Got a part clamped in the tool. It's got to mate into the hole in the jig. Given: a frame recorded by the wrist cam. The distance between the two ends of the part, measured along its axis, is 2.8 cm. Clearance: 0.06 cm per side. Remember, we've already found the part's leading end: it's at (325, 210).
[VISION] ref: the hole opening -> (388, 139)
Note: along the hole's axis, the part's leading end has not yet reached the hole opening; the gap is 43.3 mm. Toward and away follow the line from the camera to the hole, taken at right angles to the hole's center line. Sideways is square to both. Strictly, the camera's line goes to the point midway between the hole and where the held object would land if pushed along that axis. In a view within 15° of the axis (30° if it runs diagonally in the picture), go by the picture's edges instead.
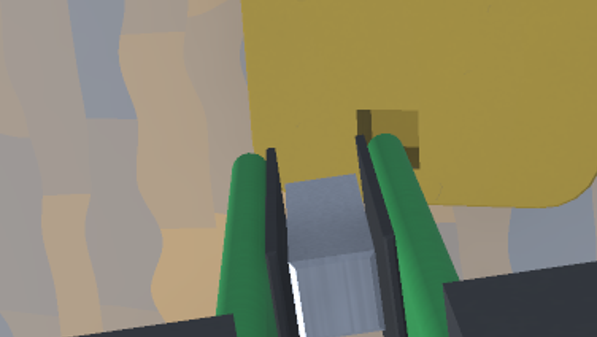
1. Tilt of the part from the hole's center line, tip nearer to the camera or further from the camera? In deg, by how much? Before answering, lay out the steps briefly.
Tip at (325, 210)
20 mm back along its center line: (333, 269)
If it were straight, that would be at (278, 285)
The difference has a component of 37.9 px nearer to the camera
At about 8.91 px/mm, that's 37.9 / 8.91 = 4.3 mm
Its rear end leans asin(4.3 / 20) = 12° that way, so its tip points further from the camera
Final answer: 12 deg further
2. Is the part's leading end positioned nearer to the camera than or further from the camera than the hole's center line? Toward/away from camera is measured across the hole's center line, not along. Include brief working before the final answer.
Tip at (325, 210), hole at (388, 139)
Gap along the axis ≈ 43.3 mm
Pushed straight in, it lands at (393, 99)
Its miss has a component of 37.4 px nearer to the camera
Scale that way ≈ 6.47 px/mm
Offset = 37.4 / 6.47 = 5.8 mm
Final answer: nearer
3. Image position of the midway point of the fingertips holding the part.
(328, 235)
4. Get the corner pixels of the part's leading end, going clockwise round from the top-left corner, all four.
(290, 186), (351, 177), (358, 235), (299, 243)
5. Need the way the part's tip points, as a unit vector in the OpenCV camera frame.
[-0.04, -0.29, 0.96]
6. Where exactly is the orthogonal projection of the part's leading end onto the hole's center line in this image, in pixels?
(318, 259)
